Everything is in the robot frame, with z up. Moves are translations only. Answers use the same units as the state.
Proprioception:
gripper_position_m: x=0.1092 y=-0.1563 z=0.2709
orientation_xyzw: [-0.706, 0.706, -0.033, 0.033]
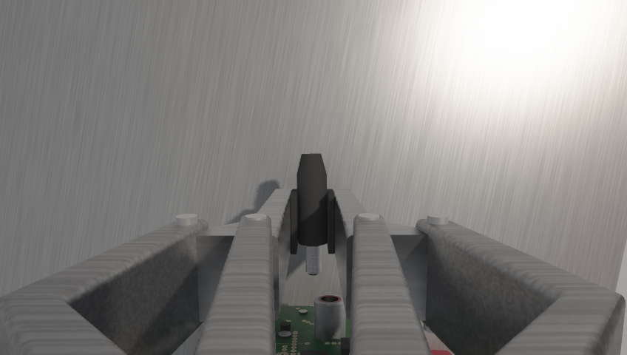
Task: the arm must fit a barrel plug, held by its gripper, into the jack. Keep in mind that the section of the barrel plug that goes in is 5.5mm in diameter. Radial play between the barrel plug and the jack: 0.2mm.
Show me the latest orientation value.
[-0.706, 0.706, -0.033, 0.033]
